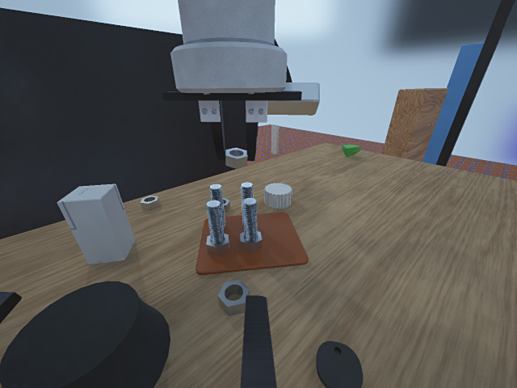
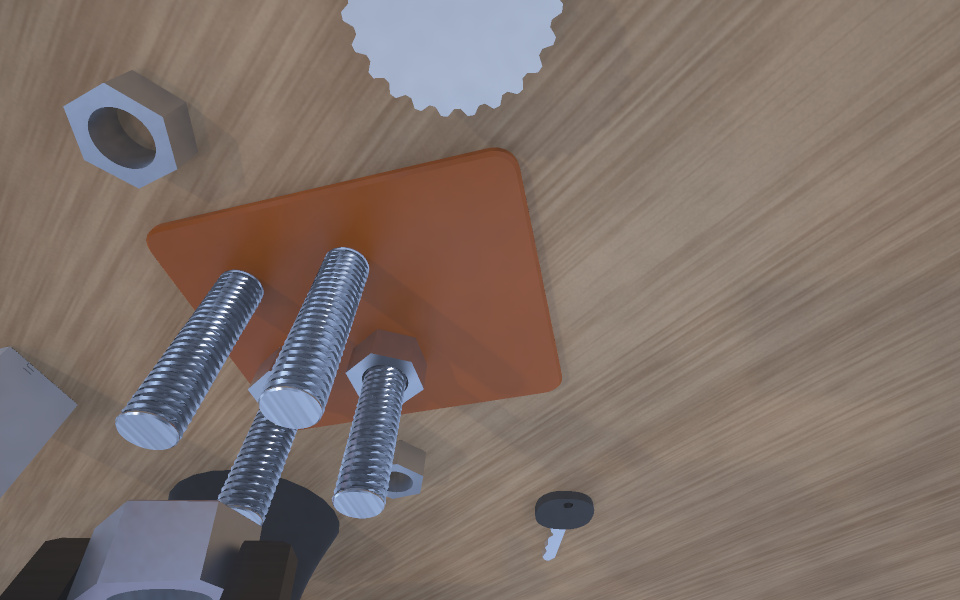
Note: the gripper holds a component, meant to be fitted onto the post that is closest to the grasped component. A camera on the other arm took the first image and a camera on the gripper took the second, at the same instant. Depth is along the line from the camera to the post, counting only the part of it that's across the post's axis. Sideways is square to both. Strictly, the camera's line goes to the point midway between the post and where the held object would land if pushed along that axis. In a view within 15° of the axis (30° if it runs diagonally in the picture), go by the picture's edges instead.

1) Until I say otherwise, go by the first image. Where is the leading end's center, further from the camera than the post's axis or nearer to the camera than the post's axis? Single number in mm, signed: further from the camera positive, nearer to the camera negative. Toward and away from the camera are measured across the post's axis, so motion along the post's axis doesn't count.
+1.6
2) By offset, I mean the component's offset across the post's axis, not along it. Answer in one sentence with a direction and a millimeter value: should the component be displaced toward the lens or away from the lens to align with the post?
It should be displaced 1.6 mm toward the lens.
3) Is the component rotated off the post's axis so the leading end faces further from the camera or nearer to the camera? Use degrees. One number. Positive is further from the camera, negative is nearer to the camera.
+10.2
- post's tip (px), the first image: (246, 184)
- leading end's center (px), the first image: (236, 162)
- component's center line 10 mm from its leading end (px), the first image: (236, 153)
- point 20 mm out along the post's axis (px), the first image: (246, 165)
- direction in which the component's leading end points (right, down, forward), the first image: [-0.10, 0.79, 0.60]
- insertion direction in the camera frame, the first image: [0.01, 0.89, 0.46]
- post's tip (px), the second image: (289, 410)
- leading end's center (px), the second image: (182, 525)
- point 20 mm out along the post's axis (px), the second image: (248, 513)
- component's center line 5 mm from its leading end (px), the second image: (172, 561)
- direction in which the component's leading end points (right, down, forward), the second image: [-0.11, -0.72, 0.68]
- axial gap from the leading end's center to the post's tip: 21.9 mm
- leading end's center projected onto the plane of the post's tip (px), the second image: (239, 410)
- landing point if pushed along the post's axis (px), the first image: (237, 184)
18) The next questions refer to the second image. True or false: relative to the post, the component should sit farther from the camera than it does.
False
